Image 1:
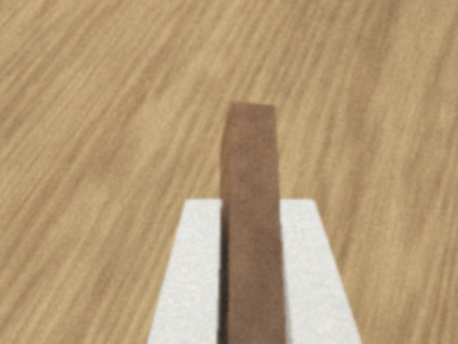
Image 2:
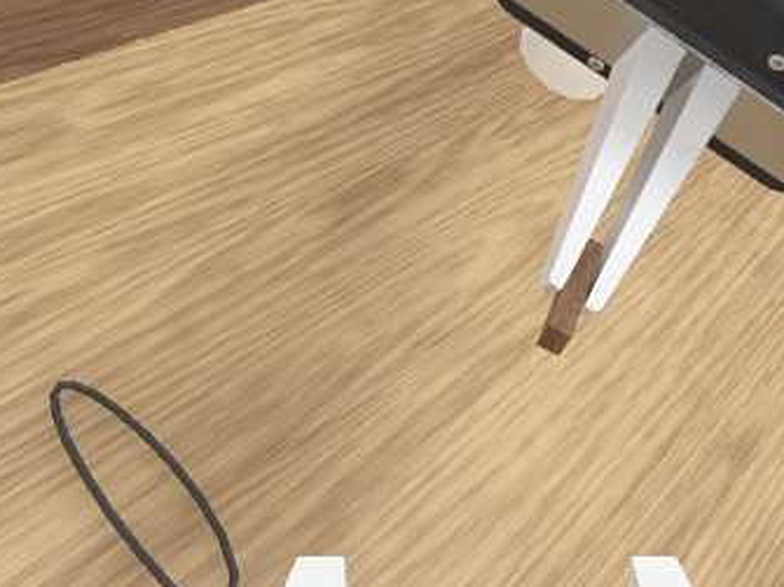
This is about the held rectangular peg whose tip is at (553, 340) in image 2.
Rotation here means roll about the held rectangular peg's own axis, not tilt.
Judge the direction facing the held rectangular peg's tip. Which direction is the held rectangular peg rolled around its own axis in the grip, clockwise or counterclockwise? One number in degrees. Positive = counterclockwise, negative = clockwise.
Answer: 9
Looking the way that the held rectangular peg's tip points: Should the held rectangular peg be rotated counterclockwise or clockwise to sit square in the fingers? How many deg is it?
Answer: 9 degrees counterclockwise
